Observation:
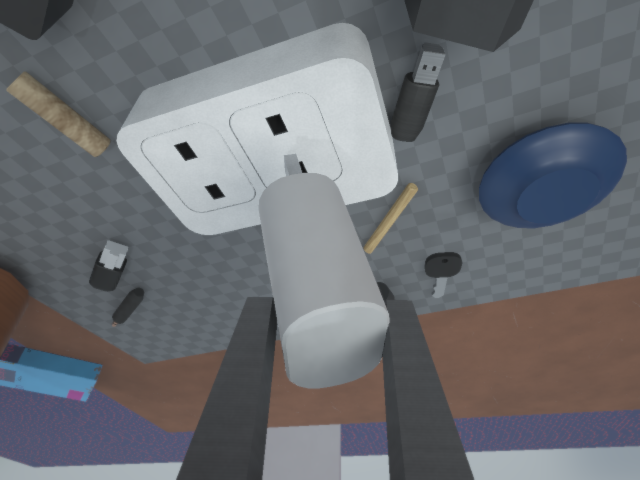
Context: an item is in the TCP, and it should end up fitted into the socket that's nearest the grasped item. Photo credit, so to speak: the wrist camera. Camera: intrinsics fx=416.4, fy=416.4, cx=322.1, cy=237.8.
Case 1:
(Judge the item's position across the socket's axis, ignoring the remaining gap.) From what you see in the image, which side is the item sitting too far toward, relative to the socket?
The right
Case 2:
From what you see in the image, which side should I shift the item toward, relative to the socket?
The left
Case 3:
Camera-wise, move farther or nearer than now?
Farther
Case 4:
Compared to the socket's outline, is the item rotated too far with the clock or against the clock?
with
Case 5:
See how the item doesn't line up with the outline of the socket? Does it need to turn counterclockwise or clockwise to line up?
counterclockwise
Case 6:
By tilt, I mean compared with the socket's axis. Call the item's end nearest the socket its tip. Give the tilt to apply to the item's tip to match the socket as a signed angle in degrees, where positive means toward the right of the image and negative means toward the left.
+13°
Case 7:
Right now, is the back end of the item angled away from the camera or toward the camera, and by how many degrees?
Toward the camera, 6 degrees
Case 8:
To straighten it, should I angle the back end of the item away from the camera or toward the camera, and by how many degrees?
Away from the camera, 6 degrees
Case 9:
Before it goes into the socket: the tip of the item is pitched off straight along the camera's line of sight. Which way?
Away from the lens
